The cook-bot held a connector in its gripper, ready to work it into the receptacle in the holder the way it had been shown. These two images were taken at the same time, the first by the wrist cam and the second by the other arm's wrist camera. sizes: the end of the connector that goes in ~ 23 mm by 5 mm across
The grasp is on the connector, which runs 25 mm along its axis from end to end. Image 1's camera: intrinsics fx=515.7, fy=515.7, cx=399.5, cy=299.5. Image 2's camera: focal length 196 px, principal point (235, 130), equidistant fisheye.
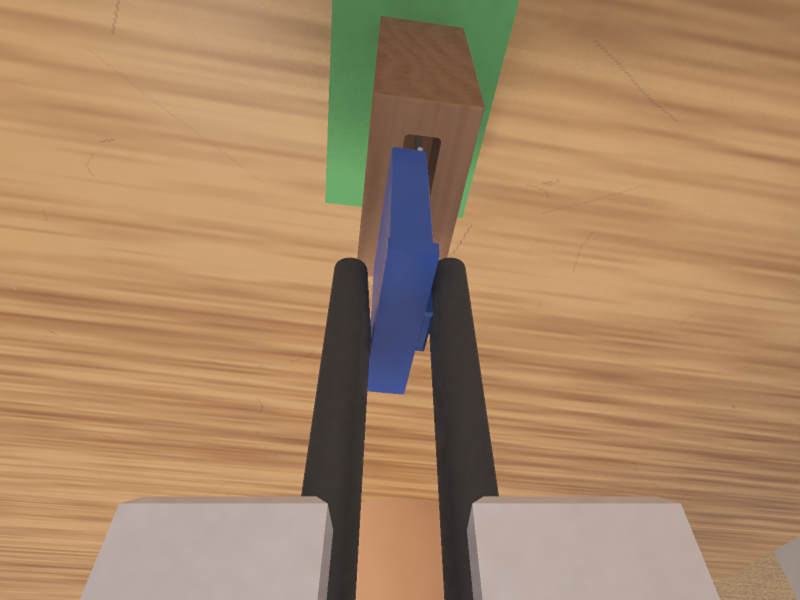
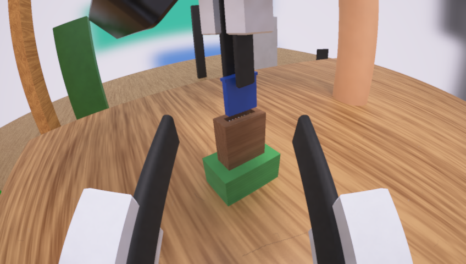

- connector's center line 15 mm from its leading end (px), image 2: (240, 89)
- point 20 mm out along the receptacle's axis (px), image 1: (413, 287)
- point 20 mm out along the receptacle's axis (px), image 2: (238, 87)
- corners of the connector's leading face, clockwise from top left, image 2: (224, 114), (252, 104), (257, 106), (228, 117)
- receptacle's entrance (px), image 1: (411, 203)
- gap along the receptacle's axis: 0.0043 m
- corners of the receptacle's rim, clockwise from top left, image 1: (404, 133), (442, 138), (417, 260), (386, 257)
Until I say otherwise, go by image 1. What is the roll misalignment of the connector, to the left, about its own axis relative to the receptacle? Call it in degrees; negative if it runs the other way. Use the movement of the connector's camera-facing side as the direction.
-1.0
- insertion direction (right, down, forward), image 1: [0.00, -0.69, 0.72]
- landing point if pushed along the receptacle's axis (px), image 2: (241, 116)
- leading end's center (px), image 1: (397, 216)
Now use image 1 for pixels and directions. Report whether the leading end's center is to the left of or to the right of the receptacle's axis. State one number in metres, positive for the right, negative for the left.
-0.0022
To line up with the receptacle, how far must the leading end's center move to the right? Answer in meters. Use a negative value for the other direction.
0.0022
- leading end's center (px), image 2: (241, 110)
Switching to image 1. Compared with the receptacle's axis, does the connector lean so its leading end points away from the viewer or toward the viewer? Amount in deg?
away, 0.9 deg
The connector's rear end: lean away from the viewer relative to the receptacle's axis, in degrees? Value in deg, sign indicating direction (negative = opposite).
-0.9
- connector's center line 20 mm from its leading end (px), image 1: (397, 305)
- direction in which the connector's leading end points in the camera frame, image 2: [0.06, 0.85, 0.52]
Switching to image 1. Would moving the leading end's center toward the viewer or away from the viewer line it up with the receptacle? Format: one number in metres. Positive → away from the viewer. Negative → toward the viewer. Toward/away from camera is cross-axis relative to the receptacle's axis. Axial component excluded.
0.0005
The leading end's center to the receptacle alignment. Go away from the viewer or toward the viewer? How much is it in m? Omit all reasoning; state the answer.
away, 0.0005 m
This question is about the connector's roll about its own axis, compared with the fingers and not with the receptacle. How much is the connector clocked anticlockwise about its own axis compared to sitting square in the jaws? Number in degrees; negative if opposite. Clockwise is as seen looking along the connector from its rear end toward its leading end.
-8.5
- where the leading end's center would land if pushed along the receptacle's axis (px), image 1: (397, 200)
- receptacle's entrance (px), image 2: (239, 115)
